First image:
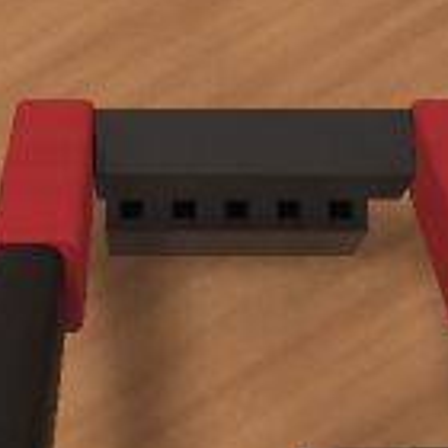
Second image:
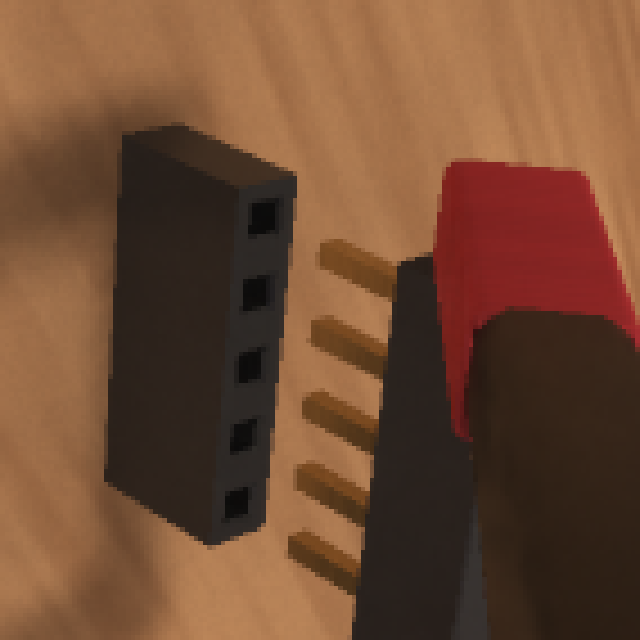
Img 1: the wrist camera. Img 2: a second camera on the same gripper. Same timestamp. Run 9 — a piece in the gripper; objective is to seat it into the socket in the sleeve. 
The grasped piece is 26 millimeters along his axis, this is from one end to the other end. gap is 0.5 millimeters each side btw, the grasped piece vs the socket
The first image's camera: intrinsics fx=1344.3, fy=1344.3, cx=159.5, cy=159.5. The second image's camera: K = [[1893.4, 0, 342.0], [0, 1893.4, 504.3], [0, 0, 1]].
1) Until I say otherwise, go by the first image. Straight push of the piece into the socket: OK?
Yes. It's lined up and straight, so push it straight in.
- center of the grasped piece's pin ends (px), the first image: (242, 192)
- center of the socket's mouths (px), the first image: (236, 206)
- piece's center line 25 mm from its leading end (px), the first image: (253, 142)
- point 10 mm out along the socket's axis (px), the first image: (240, 189)
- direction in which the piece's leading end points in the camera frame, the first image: [0.00, 0.28, 0.96]
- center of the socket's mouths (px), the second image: (252, 368)
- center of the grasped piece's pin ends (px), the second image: (311, 403)
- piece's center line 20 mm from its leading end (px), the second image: (458, 483)
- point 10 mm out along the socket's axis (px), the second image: (320, 404)
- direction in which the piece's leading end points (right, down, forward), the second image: [-0.70, -0.41, 0.59]
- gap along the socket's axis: 8.8 mm
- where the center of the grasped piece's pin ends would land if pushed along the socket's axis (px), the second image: (251, 371)
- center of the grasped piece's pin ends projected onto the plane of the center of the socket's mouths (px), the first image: (238, 207)
